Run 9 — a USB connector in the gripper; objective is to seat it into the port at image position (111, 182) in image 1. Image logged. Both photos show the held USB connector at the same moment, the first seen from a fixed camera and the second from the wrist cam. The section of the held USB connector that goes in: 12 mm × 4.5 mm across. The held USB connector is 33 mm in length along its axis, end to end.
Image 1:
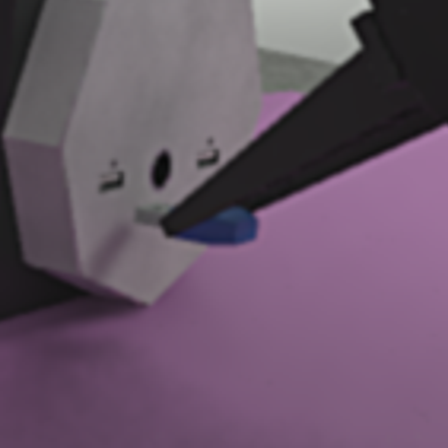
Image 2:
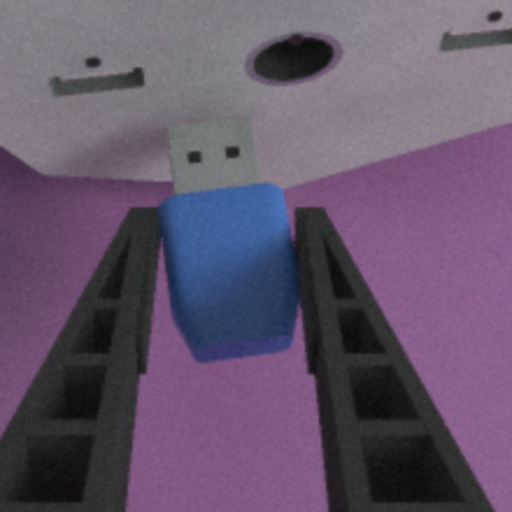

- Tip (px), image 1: x=145, y=212
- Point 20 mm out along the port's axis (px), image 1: x=172, y=195
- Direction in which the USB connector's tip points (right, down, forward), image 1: [-0.74, -0.18, 0.65]
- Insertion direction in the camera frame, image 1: [-0.73, -0.21, 0.65]
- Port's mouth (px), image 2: x=97, y=82
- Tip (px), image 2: x=208, y=127
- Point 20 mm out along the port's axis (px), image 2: x=111, y=219
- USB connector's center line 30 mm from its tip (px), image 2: x=239, y=326
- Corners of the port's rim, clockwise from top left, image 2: x=47, y=78, x=142, y=67, x=145, y=86, x=52, y=97
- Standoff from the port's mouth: 3 mm
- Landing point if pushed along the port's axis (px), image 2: x=205, y=107
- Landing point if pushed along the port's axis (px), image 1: x=135, y=210
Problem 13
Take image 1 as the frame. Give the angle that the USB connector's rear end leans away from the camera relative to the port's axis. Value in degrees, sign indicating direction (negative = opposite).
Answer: 0
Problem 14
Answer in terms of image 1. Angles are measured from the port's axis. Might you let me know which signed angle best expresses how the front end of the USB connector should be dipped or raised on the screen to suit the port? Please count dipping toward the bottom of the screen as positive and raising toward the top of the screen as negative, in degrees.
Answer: -2°
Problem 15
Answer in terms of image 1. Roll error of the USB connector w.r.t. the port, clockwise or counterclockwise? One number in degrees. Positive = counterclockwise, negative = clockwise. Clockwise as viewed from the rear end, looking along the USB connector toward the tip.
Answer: 0
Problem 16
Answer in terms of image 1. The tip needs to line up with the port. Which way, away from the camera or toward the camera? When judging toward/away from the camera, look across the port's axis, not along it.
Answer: Toward
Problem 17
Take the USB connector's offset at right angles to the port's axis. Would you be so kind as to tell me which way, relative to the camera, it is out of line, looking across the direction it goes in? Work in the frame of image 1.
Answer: Away from the camera
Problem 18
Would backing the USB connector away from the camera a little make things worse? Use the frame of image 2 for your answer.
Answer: Yes
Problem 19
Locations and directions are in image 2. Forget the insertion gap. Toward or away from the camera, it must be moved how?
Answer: Toward the camera
